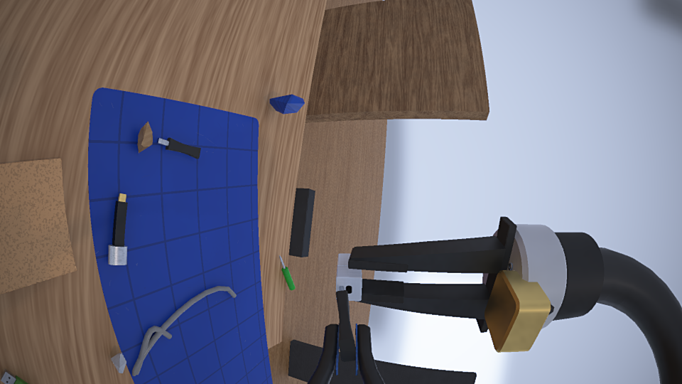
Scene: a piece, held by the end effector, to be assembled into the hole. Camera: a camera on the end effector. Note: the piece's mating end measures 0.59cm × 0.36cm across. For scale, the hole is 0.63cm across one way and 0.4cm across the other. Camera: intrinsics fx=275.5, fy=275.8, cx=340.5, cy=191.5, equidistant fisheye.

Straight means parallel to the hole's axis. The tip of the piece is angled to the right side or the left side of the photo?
It is angled to the left side.

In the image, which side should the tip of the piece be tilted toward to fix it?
Right

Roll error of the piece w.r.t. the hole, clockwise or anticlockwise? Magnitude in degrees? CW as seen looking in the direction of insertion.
Unclear from this view: probably between 1° anticlockwise and 31° anticlockwise. I'd look again from closer, or from another side.

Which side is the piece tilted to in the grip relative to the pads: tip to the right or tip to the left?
Left

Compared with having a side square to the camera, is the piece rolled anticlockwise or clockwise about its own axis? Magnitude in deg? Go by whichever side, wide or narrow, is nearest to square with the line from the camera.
Hard to tell from this view: probably between 6° clockwise and 25° anticlockwise. I'd look again from closer, or from another side.

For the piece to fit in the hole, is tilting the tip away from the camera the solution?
No

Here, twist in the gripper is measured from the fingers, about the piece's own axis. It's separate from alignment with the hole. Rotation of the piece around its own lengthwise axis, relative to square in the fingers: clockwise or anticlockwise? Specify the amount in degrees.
Can't tell exactly from this view: probably between 6° clockwise and 25° anticlockwise. I'd look again from closer, or from another side.
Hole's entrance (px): (348,289)
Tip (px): (341,289)
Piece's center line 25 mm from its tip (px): (343,310)
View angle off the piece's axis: 28°
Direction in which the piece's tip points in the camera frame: [-0.04, -0.13, 0.99]
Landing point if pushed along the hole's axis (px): (341,289)
